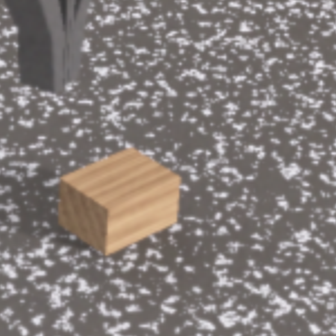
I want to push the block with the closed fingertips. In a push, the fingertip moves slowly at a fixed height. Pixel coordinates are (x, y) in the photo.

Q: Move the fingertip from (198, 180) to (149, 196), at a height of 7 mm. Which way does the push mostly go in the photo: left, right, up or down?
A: left

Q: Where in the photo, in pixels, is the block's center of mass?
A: (118, 200)

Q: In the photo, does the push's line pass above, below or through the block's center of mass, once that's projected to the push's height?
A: Through it

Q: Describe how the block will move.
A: It slides along with almost no turn.
